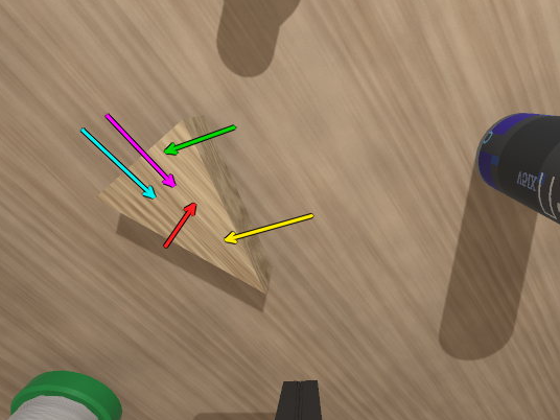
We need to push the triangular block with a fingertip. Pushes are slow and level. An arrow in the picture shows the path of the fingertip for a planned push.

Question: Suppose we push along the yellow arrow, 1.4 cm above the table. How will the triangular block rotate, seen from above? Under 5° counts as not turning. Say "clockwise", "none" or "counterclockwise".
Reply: clockwise
